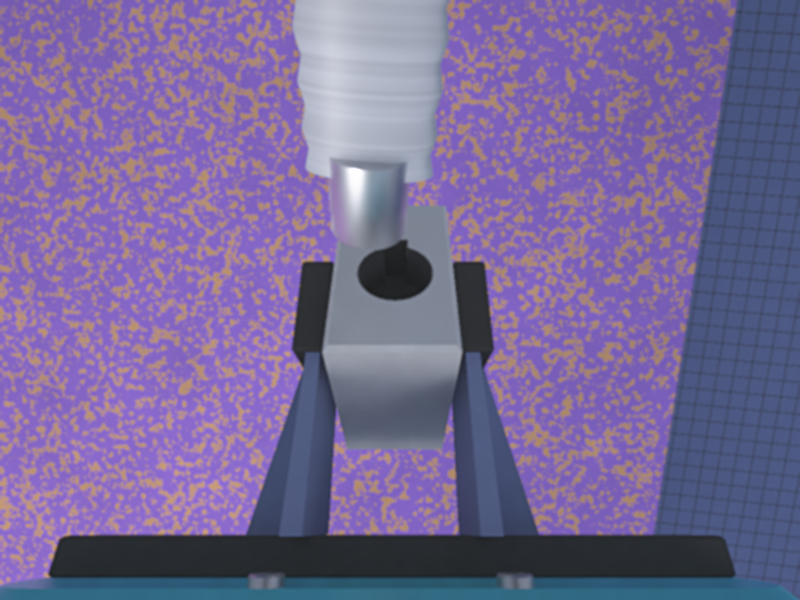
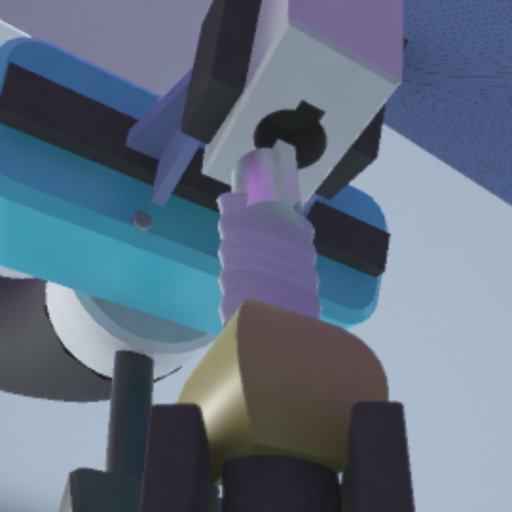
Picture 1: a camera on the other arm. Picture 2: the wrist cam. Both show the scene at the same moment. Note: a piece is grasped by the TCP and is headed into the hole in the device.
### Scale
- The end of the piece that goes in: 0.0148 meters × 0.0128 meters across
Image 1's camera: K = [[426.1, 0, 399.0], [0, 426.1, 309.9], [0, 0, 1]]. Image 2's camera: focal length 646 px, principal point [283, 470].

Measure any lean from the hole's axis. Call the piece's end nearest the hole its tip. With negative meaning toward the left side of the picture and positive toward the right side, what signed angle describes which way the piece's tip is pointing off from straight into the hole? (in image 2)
-6.3°
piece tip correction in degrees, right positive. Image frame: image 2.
6.3
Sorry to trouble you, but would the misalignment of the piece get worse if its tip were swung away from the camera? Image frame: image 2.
Yes
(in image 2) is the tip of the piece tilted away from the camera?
yes
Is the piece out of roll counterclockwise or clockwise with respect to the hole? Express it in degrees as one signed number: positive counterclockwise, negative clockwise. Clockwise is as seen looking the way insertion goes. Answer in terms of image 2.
-1.4
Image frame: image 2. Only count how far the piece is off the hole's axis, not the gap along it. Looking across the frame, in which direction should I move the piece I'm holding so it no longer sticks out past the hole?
To the right.
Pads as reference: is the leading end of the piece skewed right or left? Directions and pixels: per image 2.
left
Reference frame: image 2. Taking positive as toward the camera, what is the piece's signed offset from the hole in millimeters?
+1 mm
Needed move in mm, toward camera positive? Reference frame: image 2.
-1 mm
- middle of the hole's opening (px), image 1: [395, 271]
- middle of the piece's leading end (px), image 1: [368, 229]
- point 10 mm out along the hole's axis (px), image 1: [394, 231]
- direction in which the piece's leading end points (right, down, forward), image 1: [-0.06, 0.73, 0.68]
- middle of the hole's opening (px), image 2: [290, 141]
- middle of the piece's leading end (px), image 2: [265, 176]
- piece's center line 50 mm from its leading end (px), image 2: [277, 399]
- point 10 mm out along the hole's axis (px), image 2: [287, 180]
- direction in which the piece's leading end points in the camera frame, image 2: [-0.05, -0.90, 0.43]
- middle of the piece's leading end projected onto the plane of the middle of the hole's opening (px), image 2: [269, 133]
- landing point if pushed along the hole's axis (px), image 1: [372, 273]
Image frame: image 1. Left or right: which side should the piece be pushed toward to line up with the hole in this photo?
right
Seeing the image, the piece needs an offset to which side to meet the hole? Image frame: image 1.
The right
